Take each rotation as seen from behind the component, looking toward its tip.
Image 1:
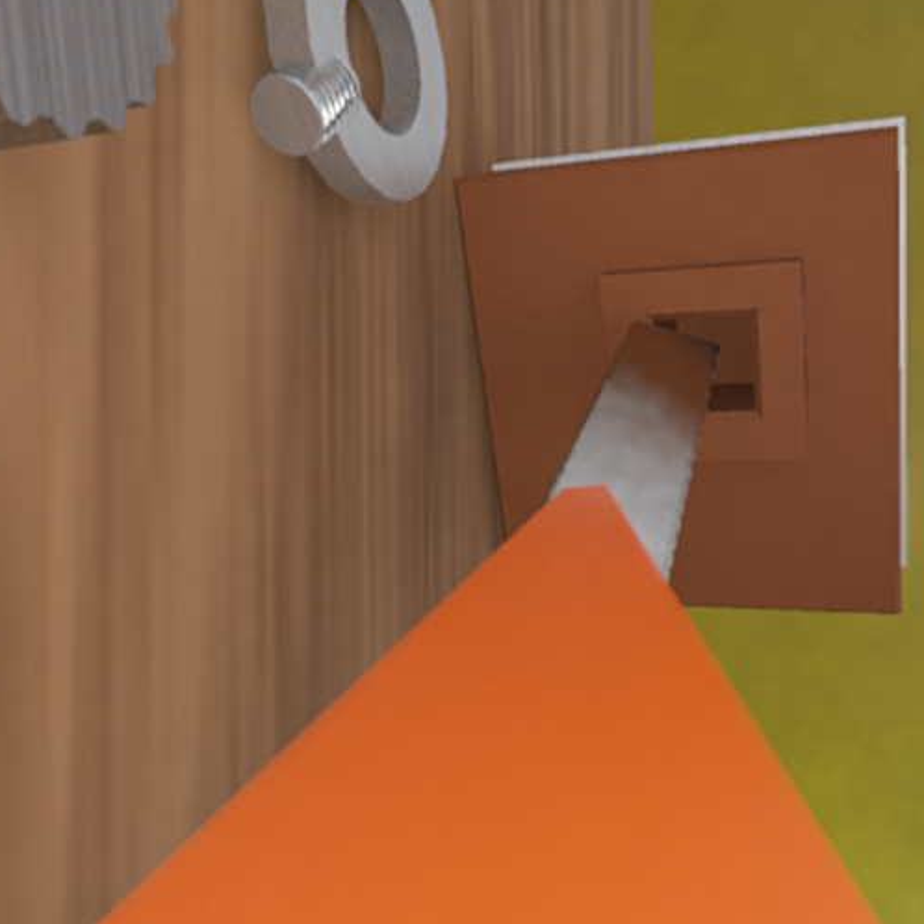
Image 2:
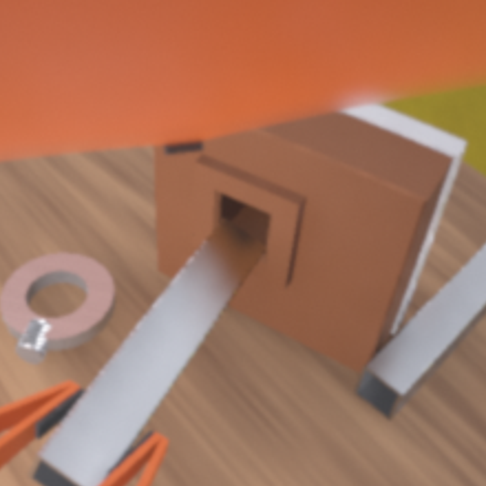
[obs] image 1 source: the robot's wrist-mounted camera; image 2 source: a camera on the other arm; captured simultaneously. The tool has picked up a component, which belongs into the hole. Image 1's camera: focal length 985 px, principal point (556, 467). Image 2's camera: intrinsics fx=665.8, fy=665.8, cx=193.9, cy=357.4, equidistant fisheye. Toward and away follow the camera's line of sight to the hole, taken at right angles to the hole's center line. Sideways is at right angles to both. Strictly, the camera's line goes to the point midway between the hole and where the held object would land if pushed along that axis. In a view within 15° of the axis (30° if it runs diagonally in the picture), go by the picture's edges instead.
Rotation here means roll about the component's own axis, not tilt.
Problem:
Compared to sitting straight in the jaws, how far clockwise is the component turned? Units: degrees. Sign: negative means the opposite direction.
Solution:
+21
